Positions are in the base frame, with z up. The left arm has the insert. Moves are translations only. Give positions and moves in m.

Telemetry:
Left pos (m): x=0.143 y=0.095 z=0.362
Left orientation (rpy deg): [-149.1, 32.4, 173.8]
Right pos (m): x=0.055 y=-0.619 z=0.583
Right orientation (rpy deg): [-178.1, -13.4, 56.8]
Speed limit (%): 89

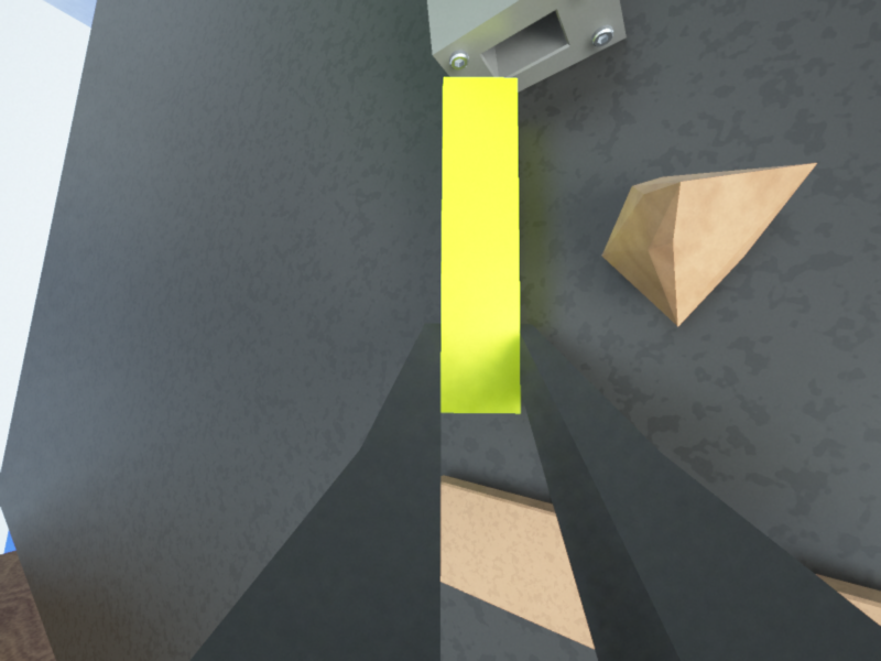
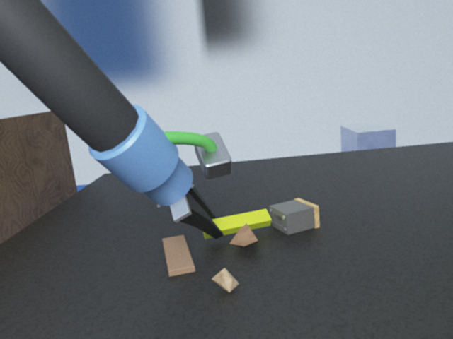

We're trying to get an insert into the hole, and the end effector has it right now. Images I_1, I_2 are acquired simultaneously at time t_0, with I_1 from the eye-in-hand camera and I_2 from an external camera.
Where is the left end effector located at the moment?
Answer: x=0.143 y=0.095 z=0.362
